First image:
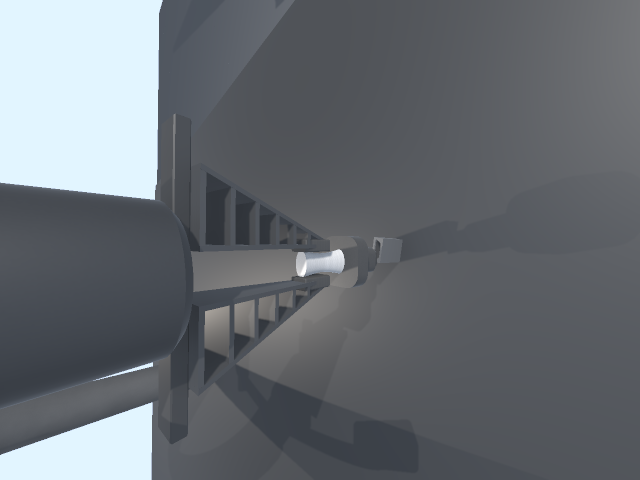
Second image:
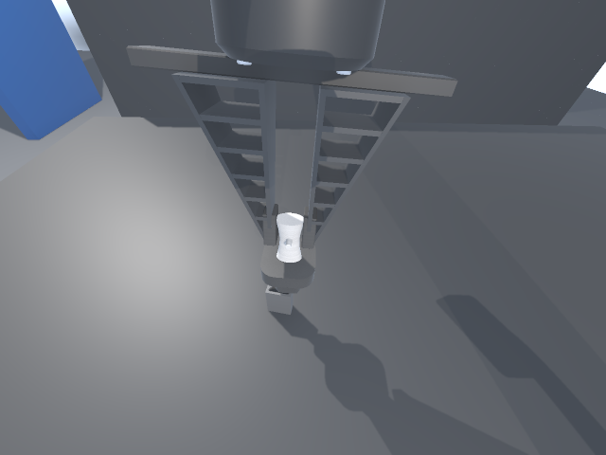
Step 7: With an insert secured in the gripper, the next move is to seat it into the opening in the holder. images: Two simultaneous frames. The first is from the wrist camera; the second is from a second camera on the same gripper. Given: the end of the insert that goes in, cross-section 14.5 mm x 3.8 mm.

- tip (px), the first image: (374, 258)
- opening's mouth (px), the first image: (376, 249)
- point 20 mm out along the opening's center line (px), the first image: (360, 249)
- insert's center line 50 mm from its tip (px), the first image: (329, 262)
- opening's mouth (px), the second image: (279, 289)
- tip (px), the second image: (288, 290)
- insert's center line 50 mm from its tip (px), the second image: (289, 246)
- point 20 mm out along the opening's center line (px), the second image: (278, 274)
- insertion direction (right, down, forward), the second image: [-0.05, 0.71, 0.70]
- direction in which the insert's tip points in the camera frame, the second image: [-0.08, 0.72, 0.69]
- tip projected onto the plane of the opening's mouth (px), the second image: (288, 291)
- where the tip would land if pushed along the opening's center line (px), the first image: (375, 258)
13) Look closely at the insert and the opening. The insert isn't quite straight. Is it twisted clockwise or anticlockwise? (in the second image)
anticlockwise
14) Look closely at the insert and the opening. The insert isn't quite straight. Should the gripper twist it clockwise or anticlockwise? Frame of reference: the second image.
clockwise
